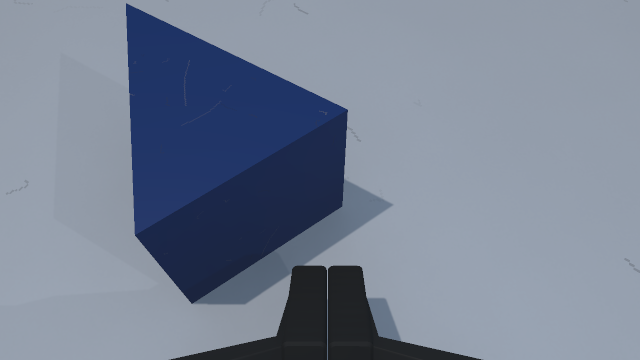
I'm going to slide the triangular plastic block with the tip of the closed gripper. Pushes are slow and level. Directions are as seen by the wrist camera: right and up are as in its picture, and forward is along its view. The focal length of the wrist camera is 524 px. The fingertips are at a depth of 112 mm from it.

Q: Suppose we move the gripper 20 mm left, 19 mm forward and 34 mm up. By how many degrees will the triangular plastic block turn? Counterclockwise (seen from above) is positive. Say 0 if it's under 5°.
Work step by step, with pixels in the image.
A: The push goes from [327, 320] to [246, 161].
In the image, it goes mostly up.
The center of mass is at [221, 161]. Projected to the push's height, it's at [227, 178].
The push's line passes right of the center of mass.
Pushing up, right of the center of mass, turns it counterclockwise.
Answer: 24

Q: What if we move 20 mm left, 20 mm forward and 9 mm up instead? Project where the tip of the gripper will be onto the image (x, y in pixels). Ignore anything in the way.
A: [247, 264]
